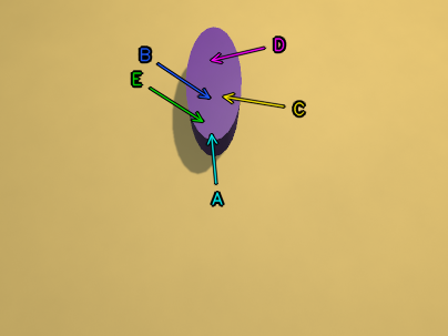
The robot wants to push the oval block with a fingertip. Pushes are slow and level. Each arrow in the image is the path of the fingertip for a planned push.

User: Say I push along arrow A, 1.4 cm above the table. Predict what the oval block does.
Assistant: It slides along with almost no turn.
